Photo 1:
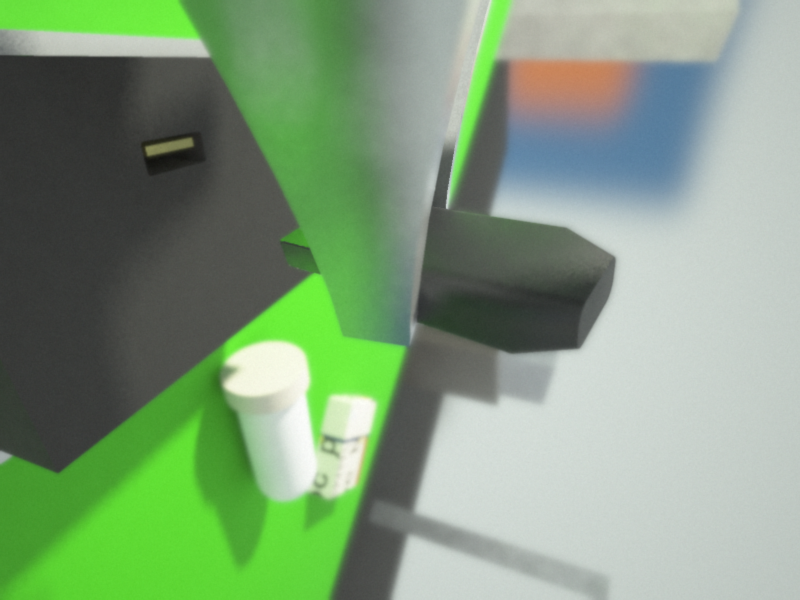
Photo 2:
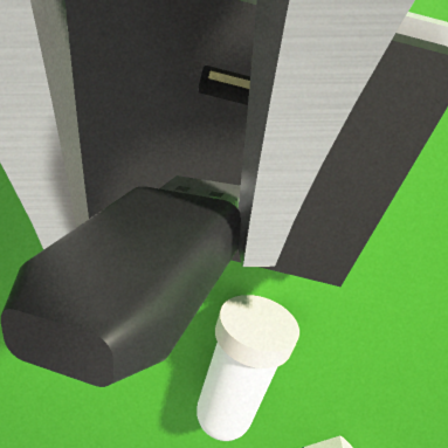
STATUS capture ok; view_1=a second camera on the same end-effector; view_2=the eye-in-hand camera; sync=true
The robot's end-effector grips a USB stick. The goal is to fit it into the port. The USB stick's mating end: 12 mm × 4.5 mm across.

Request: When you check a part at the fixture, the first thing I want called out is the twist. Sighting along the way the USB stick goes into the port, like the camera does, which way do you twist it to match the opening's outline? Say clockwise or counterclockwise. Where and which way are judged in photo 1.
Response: clockwise
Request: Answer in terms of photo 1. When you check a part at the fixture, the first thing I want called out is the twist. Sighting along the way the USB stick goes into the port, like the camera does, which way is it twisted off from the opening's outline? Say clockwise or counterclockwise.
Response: counterclockwise
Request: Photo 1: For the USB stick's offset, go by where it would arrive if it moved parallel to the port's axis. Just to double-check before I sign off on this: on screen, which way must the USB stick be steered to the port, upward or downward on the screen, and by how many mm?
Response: Upward, 10.1 mm
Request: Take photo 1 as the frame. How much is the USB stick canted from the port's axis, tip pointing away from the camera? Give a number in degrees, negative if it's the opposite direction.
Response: 17.8
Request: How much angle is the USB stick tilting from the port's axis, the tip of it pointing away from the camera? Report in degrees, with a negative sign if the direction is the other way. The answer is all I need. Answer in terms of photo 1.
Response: 17.8
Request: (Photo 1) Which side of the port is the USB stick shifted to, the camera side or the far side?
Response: The far side, 2.8 mm.
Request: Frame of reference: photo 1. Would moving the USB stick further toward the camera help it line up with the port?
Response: Yes
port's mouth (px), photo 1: (176, 152)
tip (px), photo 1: (311, 234)
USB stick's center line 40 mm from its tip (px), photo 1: (570, 295)
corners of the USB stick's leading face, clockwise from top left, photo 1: (277, 240), (333, 204), (340, 229), (287, 266)
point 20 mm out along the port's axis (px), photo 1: (283, 162)
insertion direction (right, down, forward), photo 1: [-0.94, -0.17, 0.30]
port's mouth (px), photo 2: (232, 87)
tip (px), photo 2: (210, 194)
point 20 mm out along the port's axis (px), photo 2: (232, 122)
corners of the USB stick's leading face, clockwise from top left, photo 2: (175, 174), (248, 186), (244, 213), (174, 201)
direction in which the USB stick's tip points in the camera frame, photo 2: [0.40, -0.46, 0.79]
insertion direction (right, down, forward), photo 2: [0.13, -0.61, 0.78]
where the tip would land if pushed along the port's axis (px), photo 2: (214, 139)
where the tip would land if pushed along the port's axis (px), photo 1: (187, 216)
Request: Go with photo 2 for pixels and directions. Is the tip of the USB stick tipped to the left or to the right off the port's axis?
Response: right
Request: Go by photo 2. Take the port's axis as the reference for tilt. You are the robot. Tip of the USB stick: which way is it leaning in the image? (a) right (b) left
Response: a
